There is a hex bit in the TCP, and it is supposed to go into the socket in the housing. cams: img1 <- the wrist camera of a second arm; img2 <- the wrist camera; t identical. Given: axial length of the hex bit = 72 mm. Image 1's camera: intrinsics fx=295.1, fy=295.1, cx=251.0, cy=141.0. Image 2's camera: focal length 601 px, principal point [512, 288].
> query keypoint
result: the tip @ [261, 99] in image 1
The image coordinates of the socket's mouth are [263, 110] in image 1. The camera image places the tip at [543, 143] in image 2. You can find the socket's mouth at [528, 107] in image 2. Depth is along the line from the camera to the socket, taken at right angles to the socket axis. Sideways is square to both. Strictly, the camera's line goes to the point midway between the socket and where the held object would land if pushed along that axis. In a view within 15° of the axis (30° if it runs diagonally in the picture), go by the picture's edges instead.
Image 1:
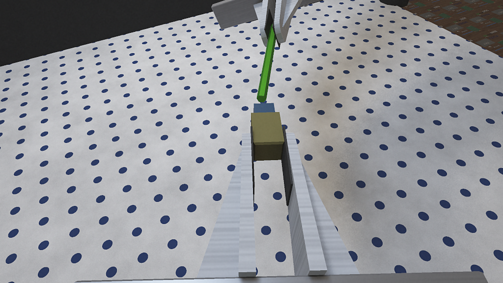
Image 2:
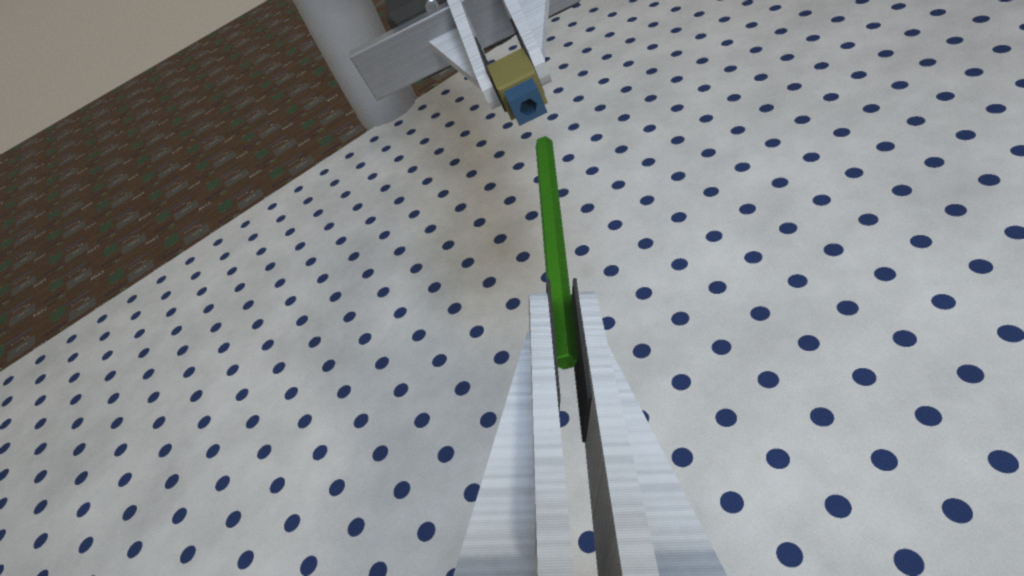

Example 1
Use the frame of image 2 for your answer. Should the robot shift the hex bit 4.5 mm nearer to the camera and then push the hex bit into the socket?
No. Tilt the hex bit's rear end 11° to the right, pivoting on its tip. Then make that move, and push it straight in.

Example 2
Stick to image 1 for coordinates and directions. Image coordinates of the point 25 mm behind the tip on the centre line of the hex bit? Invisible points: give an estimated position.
[266, 69]

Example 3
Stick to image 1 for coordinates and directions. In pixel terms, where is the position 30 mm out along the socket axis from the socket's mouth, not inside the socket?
[258, 70]

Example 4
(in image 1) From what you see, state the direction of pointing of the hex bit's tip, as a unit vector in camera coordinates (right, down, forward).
[-0.14, 0.74, -0.66]

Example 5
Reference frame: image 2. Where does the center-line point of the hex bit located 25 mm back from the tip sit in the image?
[549, 202]

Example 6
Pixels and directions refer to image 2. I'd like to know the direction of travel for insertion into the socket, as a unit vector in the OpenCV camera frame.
[-0.20, -0.66, 0.73]

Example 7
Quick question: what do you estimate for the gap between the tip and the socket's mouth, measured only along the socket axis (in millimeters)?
12.6

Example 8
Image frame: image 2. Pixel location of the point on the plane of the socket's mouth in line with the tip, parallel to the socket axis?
[533, 121]

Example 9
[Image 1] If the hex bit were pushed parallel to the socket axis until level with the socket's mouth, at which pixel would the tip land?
[263, 117]
